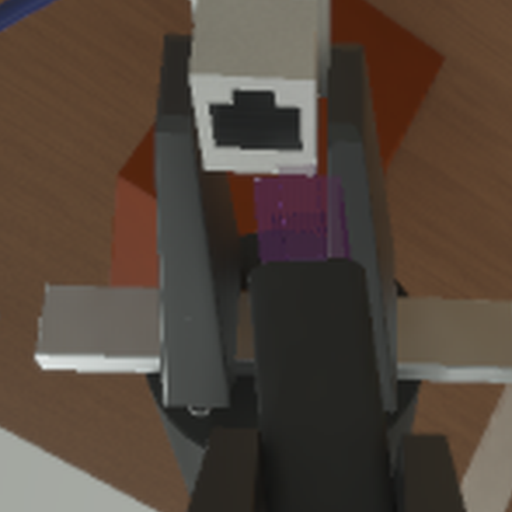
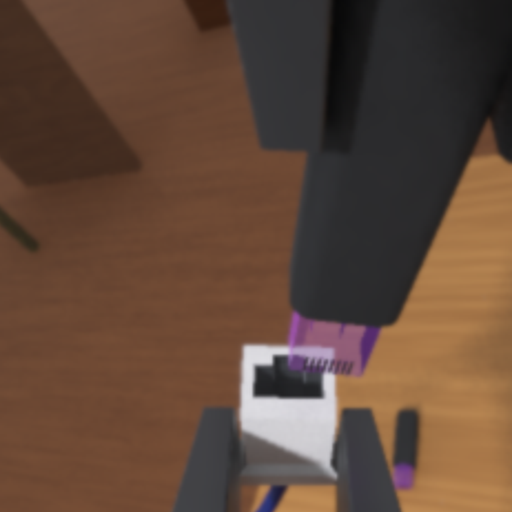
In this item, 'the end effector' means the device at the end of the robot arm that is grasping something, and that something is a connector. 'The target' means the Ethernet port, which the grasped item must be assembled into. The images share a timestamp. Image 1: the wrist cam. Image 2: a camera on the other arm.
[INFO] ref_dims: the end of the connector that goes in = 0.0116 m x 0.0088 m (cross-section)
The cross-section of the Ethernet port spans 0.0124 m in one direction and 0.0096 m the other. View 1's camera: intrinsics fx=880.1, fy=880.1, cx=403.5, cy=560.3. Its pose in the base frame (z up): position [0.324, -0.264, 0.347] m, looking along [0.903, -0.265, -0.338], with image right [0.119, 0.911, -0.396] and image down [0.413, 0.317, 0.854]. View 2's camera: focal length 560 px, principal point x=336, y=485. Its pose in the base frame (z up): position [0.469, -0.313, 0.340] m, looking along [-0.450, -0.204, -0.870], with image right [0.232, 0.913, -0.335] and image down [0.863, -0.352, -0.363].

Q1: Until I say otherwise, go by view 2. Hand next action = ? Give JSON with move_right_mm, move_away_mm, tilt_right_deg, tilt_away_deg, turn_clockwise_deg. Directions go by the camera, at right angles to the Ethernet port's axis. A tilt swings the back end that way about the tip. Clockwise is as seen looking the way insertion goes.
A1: {"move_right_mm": -5.9, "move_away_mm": 1.9, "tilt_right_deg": -7, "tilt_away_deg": 4, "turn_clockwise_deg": -1}
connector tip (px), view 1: x=297, y=193
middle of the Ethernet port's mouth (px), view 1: x=256, y=127
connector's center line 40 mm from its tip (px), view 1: x=325, y=458
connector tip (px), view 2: x=325, y=356
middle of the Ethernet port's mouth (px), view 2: x=288, y=381
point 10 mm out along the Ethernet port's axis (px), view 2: x=288, y=342
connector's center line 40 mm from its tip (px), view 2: x=397, y=110
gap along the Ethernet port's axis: 9.4 mm
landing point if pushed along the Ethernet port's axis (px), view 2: x=322, y=391
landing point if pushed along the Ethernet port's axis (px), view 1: x=299, y=143
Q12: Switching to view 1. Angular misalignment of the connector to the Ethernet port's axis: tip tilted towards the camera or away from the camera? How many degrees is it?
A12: towards, 4°
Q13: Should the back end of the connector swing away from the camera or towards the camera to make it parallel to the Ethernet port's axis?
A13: towards
